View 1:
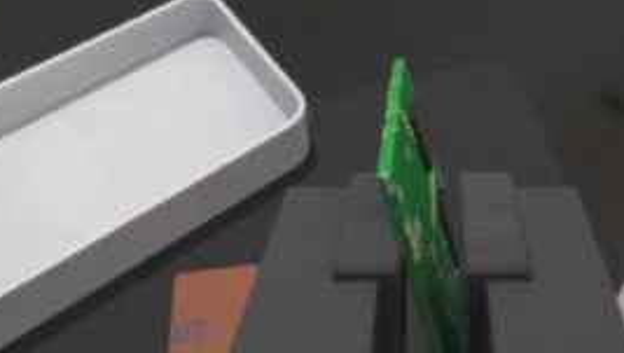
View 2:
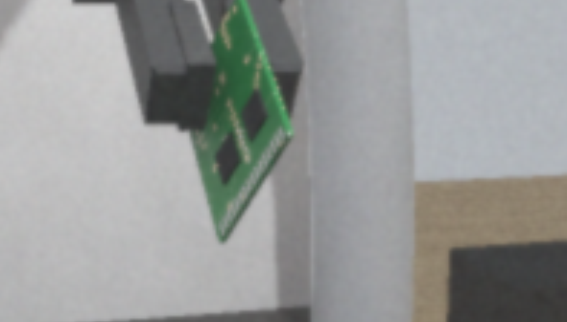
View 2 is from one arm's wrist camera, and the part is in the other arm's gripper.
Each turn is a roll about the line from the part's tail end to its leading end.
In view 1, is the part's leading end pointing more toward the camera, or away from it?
away
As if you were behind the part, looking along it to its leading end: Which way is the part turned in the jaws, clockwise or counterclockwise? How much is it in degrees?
17° counterclockwise
